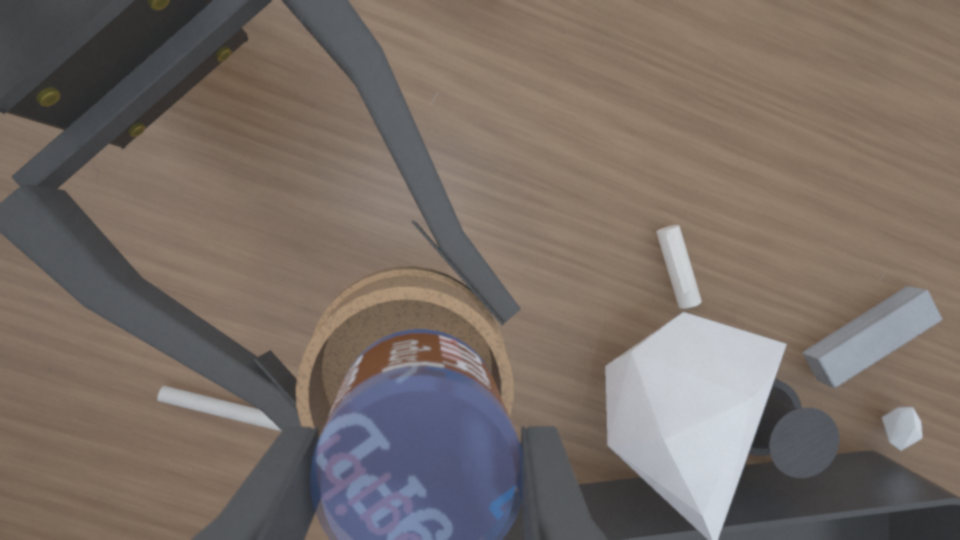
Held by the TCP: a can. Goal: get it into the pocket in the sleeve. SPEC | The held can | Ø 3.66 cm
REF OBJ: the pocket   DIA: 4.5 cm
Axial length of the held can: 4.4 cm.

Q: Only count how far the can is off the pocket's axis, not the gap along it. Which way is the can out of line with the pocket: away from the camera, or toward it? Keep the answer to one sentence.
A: It is out of line away from the camera.
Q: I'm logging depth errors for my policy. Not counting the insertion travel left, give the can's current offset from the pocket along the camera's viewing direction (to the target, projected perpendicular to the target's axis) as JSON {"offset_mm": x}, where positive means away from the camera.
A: {"offset_mm": 2.2}
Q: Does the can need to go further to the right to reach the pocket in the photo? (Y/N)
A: N
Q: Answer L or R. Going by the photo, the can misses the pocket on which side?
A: R
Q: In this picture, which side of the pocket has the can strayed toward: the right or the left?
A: It has strayed toward the right.
